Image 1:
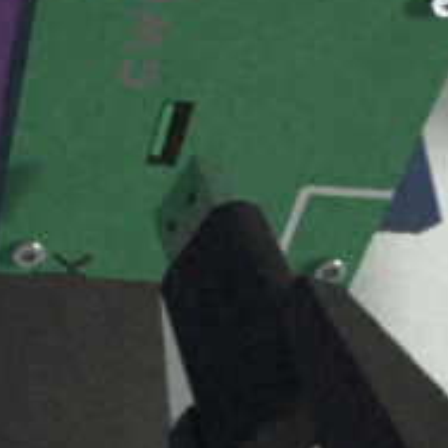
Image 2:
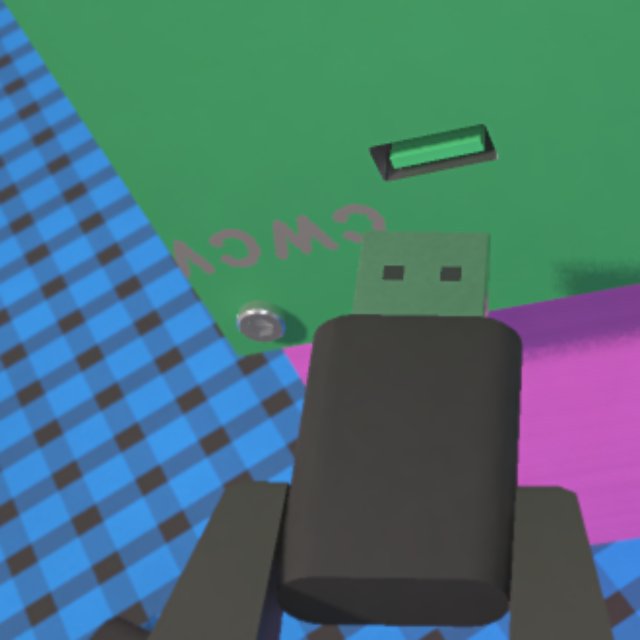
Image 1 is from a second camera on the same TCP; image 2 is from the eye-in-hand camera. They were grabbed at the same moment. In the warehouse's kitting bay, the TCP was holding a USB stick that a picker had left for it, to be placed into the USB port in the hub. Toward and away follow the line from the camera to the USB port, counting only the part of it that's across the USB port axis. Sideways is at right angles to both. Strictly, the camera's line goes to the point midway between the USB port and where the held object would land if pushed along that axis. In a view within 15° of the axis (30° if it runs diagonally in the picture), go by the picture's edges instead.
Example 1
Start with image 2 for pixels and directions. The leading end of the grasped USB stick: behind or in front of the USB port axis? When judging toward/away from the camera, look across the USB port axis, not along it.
behind
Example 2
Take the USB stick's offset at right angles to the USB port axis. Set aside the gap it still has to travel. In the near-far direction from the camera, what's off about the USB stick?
It's too far from the camera.
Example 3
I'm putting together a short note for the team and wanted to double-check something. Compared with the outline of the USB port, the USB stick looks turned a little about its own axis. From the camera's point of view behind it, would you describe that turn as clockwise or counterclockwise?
Clockwise
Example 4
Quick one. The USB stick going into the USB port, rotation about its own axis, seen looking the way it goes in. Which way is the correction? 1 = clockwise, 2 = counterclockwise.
2
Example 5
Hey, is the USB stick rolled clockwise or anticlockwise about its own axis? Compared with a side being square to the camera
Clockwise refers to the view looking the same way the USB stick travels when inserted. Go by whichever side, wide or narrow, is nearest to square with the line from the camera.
anticlockwise
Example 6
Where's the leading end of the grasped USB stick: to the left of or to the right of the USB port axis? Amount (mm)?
right, 0.4 mm
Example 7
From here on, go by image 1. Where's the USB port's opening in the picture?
[169, 134]
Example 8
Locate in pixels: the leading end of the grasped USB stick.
[185, 189]
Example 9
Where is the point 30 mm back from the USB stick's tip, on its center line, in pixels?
[253, 365]
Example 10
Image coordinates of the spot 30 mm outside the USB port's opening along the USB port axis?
[227, 282]
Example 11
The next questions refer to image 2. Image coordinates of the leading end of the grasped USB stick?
[427, 247]
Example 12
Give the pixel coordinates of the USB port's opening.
[433, 153]
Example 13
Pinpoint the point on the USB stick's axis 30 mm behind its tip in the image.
[403, 501]
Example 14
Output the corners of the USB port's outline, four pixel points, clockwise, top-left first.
[367, 147], [484, 123], [499, 159], [384, 182]
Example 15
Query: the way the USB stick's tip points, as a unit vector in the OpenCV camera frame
[0.00, -0.77, 0.64]
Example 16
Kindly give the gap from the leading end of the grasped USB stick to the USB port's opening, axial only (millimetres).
12.6 mm
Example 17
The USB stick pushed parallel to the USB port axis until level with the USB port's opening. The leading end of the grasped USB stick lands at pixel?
[436, 159]
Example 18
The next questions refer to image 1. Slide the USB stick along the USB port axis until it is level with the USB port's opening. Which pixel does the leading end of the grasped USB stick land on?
[164, 134]
